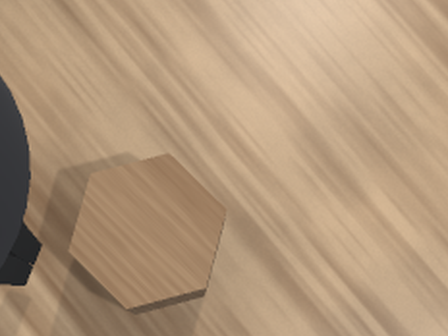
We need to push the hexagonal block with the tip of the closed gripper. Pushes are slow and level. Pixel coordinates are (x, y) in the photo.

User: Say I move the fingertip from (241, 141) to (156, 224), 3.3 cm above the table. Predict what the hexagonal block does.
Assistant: It slides along with almost no turn.
